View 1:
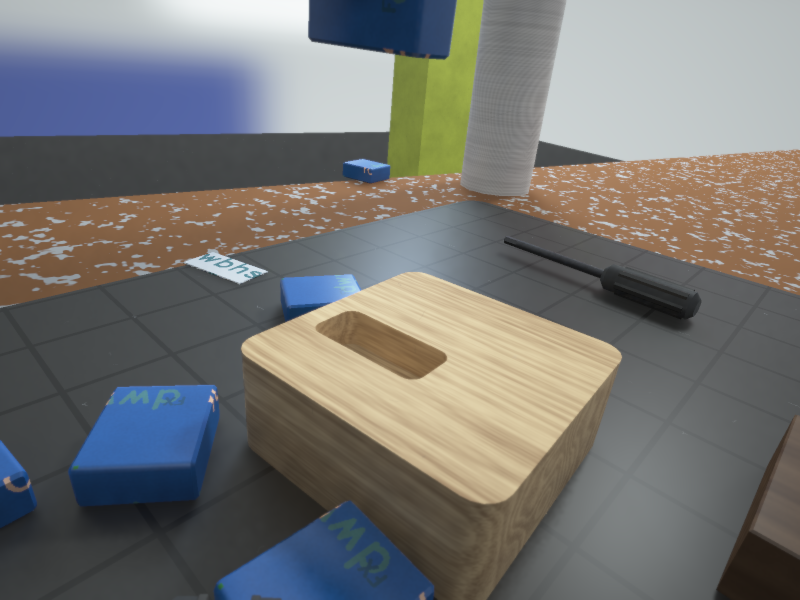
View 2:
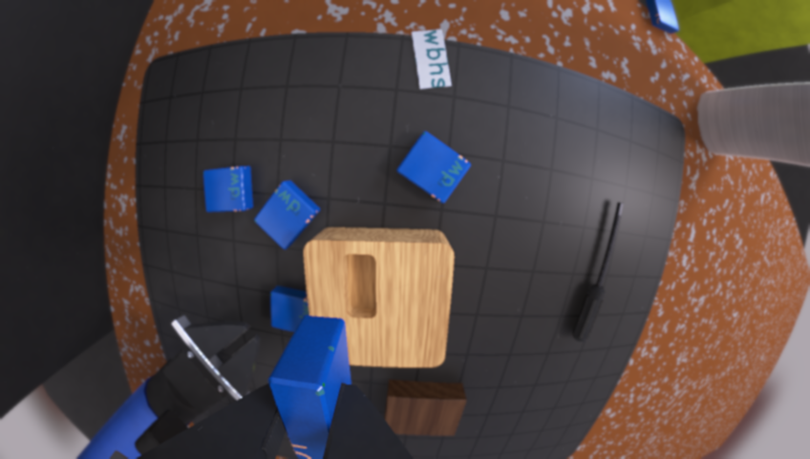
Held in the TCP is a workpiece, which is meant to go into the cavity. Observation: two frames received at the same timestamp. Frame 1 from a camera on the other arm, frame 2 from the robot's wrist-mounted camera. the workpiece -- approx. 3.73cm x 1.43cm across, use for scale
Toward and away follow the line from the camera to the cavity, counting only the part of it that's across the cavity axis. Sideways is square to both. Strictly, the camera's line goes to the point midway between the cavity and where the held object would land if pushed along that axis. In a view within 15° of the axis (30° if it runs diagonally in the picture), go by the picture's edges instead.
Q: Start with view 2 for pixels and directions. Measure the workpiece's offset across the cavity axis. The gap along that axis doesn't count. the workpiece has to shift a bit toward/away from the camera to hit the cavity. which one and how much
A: away, 8.3 mm
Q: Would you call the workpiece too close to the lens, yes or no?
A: Yes
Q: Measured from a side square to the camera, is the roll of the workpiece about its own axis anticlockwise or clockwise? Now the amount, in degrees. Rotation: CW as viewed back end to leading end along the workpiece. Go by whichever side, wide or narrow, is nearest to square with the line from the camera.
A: 20° anticlockwise
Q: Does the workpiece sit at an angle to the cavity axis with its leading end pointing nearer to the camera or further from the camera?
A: nearer
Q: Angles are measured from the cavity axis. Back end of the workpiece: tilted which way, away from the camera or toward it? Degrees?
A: Away from the camera, 2°
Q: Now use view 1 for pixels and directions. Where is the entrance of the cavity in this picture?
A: [379, 341]
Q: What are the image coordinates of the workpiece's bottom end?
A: [375, 50]
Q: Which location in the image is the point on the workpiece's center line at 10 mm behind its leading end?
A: [379, 5]
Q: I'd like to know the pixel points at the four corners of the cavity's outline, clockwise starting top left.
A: [309, 327], [352, 308], [453, 356], [413, 383]
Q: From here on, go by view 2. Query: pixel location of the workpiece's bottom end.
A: [329, 359]
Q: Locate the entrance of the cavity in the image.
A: [360, 287]
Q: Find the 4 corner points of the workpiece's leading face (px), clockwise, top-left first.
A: [305, 316], [342, 319], [350, 394], [319, 391]
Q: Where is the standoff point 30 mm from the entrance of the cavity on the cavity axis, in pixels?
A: [352, 311]
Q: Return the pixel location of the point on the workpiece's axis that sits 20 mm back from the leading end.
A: [315, 400]
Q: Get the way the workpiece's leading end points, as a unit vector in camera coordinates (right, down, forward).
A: [0.00, -0.26, 0.97]
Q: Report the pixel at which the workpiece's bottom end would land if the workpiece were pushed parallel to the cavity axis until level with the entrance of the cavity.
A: [360, 274]
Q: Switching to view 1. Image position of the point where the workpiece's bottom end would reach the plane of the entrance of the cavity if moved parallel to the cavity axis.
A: [360, 331]
